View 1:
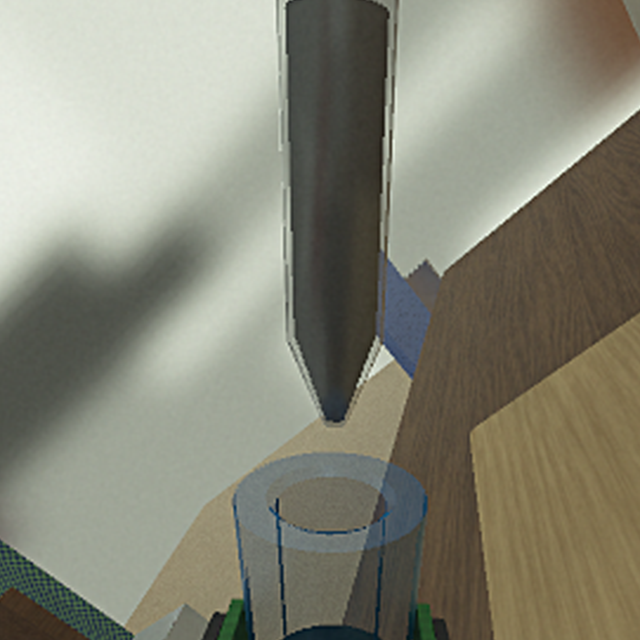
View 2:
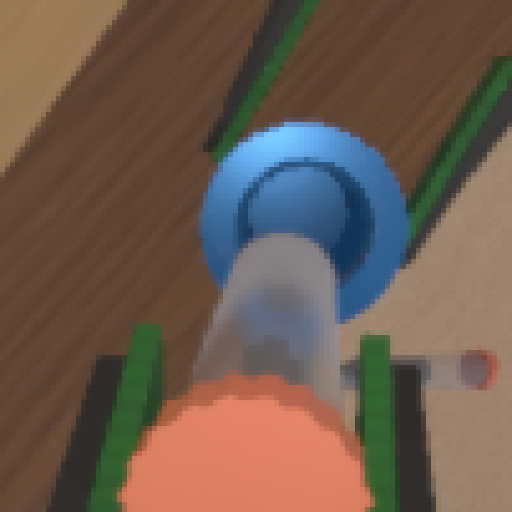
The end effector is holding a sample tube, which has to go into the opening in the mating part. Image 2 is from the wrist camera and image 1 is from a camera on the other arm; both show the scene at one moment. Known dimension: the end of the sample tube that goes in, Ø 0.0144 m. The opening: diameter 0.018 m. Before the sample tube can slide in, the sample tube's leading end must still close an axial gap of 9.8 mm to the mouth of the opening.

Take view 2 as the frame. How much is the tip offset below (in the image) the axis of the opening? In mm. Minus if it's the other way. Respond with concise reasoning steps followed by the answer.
Tip at x=285, y=267, opening at x=304, y=228
Gap along the axis ≈ 9.8 mm
Pushed straight in, it lands at x=283, y=260
Its miss has a component of 31.9 px toward the bottom of the picture
Scale that way ≈ 6.62 px/mm
Offset = 31.9 / 6.62 = 4.8 mm
Final answer: 4.8
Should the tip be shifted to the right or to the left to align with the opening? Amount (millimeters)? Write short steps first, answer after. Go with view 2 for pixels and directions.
Tip at x=285, y=267, opening at x=304, y=228
Gap along the axis ≈ 9.8 mm
Pushed straight in, it lands at x=283, y=260
Its miss has a component of 21.0 px to the left
Scale that way ≈ 6.65 px/mm
Offset = 21.0 / 6.65 = 3.2 mm
Final answer: 3.2 mm right
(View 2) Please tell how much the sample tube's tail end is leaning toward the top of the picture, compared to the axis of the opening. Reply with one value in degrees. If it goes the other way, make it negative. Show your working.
Tip at x=285, y=267
50 mm back along its center line: x=270, y=362
If it were straight, that would be at x=294, y=320
The difference has a component of 41.4 px toward the bottom of the picture
At about 9.67 px/mm, that's 41.4 / 9.67 = 4.3 mm
Its tail end leans asin(4.3 / 50) = 5° that way, so its tip points toward the top of the picture
Final answer: -5
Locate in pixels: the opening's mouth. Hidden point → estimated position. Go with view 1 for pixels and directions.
x=331, y=495
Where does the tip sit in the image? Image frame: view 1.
x=334, y=424
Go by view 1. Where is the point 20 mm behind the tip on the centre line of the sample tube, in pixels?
x=335, y=288
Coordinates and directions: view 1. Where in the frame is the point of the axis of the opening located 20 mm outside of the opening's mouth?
x=331, y=373
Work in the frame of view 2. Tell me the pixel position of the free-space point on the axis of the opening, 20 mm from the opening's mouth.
x=310, y=239
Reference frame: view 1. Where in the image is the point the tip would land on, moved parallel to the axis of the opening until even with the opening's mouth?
x=334, y=478
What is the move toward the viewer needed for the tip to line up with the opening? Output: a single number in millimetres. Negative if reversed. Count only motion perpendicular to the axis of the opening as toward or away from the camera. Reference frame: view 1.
5.7
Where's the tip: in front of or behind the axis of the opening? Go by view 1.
behind
